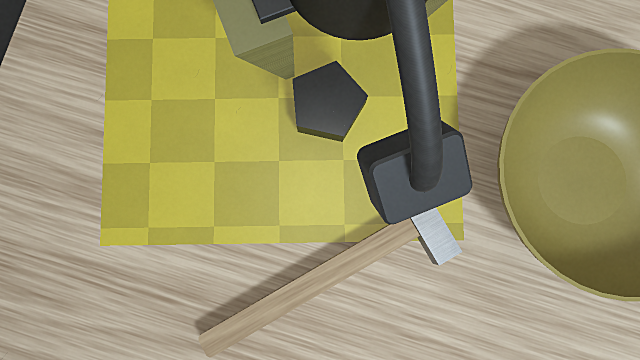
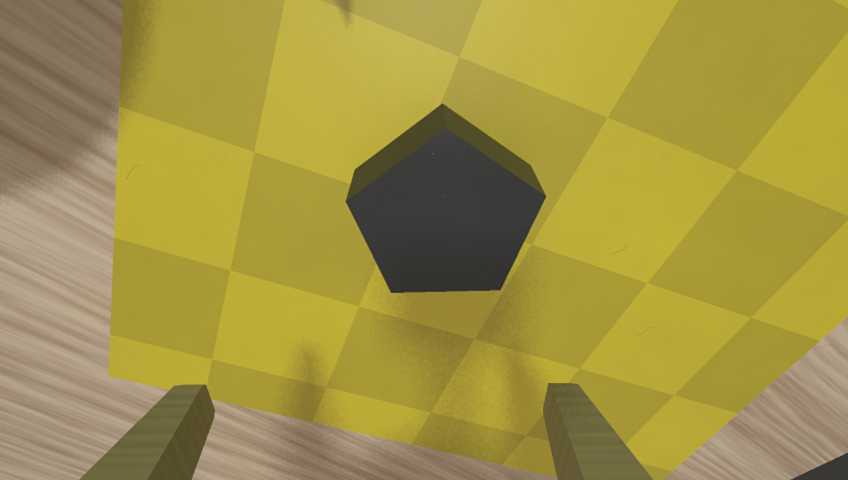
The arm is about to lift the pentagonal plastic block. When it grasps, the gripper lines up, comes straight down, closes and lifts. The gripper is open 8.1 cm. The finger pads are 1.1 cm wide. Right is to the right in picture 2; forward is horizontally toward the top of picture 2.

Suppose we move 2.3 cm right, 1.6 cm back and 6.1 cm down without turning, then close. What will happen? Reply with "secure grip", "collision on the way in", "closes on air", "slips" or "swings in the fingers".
slips
